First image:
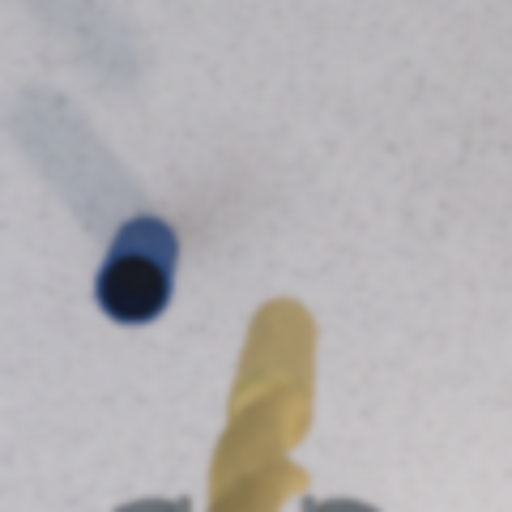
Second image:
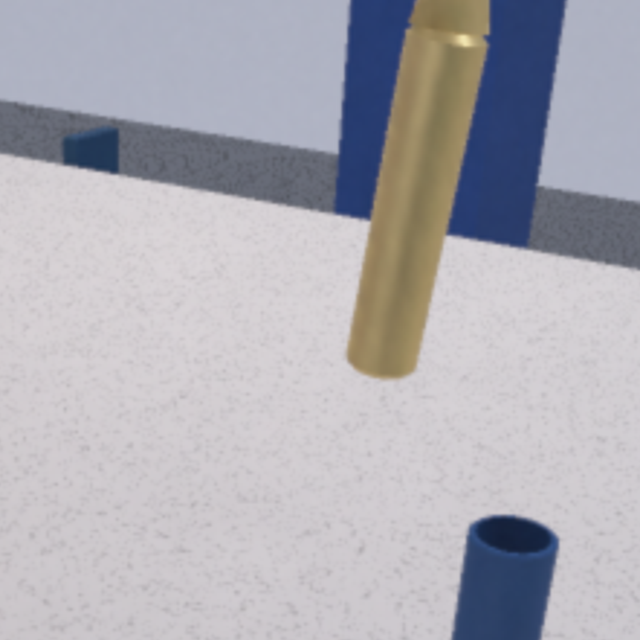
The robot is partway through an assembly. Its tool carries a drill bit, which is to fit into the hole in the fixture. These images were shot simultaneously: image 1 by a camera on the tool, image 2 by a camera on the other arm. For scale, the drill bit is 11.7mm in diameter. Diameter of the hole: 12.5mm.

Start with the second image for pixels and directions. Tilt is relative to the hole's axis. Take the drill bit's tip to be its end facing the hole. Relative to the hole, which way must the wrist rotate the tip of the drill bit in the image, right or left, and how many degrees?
Right, 6 degrees
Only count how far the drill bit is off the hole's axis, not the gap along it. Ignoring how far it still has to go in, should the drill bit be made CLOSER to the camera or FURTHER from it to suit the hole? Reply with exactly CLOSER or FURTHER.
CLOSER
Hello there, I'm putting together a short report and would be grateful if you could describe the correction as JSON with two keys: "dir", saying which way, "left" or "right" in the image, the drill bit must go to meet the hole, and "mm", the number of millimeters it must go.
{"dir": "right", "mm": 25.2}
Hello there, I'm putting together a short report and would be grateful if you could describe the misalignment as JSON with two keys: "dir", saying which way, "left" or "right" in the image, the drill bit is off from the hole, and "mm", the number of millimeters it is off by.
{"dir": "left", "mm": 25.2}
